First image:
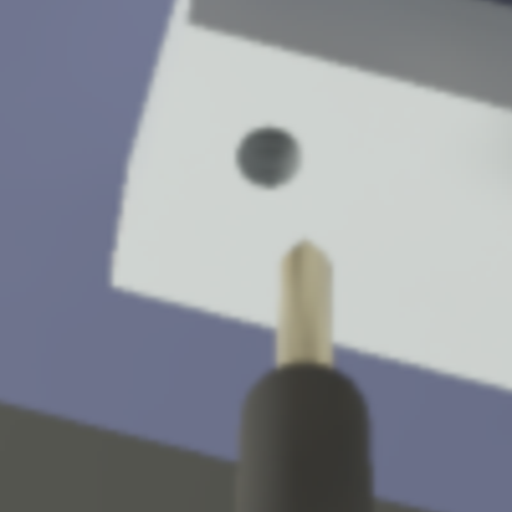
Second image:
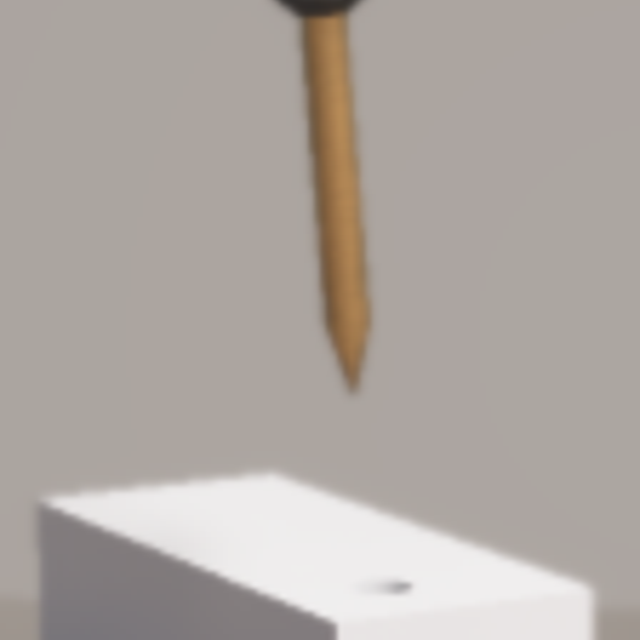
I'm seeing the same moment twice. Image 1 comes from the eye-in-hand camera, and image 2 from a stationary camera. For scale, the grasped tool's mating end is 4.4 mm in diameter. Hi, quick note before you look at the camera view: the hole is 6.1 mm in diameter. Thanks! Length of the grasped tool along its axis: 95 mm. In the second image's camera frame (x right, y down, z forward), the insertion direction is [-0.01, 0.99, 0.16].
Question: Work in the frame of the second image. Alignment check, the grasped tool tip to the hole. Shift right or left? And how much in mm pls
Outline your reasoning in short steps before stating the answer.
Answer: Tip at x=353, y=392, hole at x=381, y=587
Gap along the axis ≈ 17.7 mm
Pushed straight in, it lands at x=353, y=582
Its miss has a component of 27.8 px left
Scale that way ≈ 10.93 px/mm
Offset = 27.8 / 10.93 = 2.5 mm
So: right, 2.5 mm
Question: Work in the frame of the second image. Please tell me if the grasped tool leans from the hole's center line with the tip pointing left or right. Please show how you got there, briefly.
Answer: Tip at x=353, y=392
30 mm back along its center line: x=327, y=69
If it were straight, that would be at x=353, y=65
The difference has a component of 25.9 px left
At about 11.16 px/mm, that's 25.9 / 11.16 = 2.3 mm
Its back end leans asin(2.3 / 30) = 4° that way, so its tip points right
So: right
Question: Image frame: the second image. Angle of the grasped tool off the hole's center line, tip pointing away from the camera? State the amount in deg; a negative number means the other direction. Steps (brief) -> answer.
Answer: If it were straight, the grasped tool would be seen about 80° from end-on
It's seen about 76° from end-on
Its back end leans 80 - 76 = 4° towards the camera, so its tip points away from the camera
So: 4
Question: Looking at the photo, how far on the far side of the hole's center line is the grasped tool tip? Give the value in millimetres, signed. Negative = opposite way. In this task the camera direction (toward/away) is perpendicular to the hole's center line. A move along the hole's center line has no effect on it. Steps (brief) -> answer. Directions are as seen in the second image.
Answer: The second image: tip at x=353, y=392, hole at x=381, y=587
The first image: tip at x=305, y=241, hole at x=269, y=157
Let g be the gap along the axis, d the offset away from the second image's camera, and s the offset to the right in the second image
s ≈ -2.5 mm
In the second image it looks 17.7 mm out along the axis: 0.98 g + 0.22 d = 17.7
In the first image it looks 3.3 mm across the axis (right is positive): 0.74 d - 0.67 s = 3.3
Solving: g = 17.6 mm, d = 2.2 mm
So: 2.2
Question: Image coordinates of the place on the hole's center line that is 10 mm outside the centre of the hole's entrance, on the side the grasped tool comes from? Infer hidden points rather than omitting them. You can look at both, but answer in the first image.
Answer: x=267, y=205
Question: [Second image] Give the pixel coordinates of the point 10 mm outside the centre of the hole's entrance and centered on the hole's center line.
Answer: x=381, y=479
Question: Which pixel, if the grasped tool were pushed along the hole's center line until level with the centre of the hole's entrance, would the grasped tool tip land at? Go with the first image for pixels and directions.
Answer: x=306, y=154
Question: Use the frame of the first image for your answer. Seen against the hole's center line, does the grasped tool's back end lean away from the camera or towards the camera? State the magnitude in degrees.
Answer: towards, 6°
